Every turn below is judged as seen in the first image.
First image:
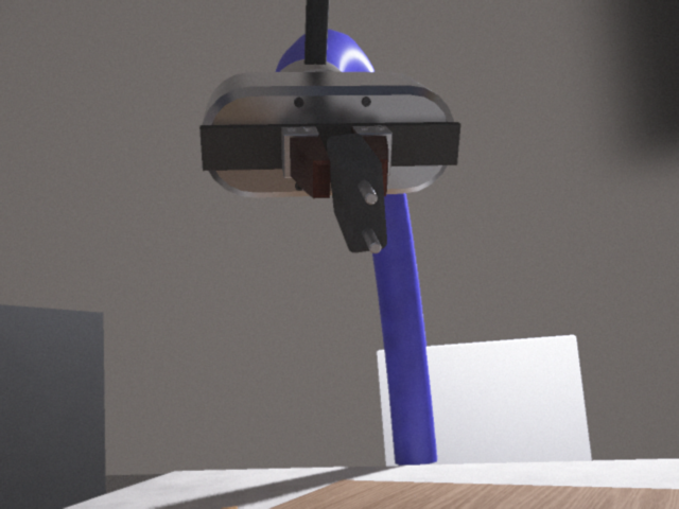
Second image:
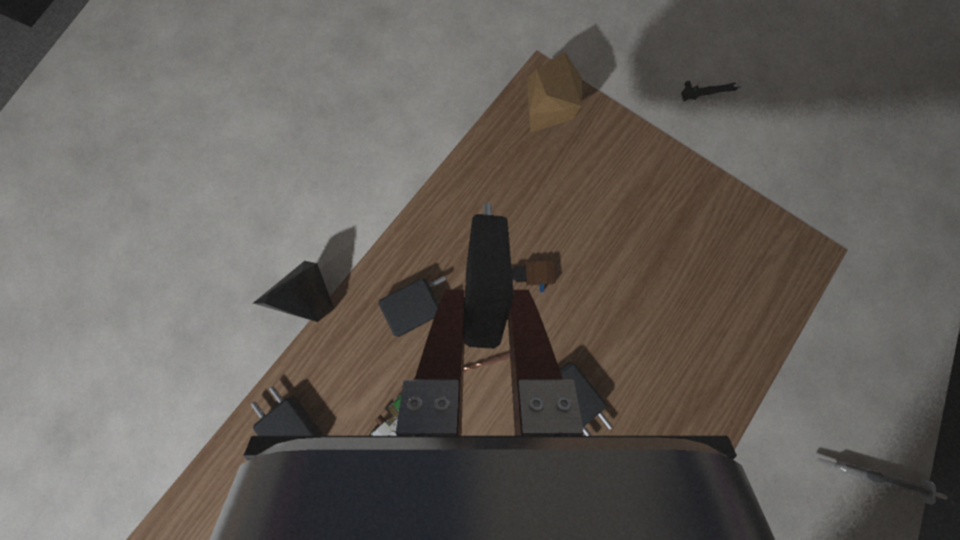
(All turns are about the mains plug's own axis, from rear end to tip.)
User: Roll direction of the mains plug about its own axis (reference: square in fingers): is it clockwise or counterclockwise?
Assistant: Counterclockwise

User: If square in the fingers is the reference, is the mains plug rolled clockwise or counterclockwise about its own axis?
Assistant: Counterclockwise

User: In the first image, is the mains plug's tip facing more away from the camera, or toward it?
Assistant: Toward
